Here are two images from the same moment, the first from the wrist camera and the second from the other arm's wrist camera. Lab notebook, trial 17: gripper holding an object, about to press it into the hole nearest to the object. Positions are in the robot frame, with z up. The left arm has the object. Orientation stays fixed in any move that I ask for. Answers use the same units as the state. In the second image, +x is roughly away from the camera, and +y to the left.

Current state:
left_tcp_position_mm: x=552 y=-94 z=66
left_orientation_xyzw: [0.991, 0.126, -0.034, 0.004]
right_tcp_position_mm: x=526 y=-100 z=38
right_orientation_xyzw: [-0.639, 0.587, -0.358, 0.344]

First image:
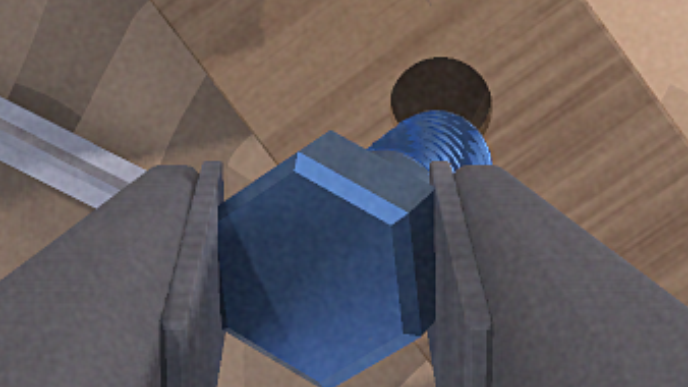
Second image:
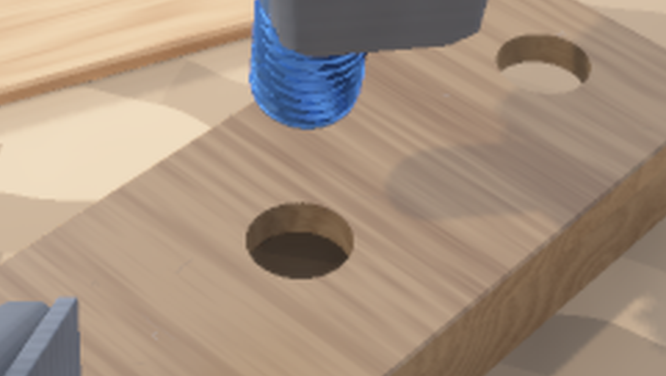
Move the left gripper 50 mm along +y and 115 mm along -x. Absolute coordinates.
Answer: x=437 y=-44 z=66

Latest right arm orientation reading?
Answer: [-0.639, 0.587, -0.358, 0.344]

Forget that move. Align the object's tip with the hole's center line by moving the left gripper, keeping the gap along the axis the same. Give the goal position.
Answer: x=552 y=-94 z=66
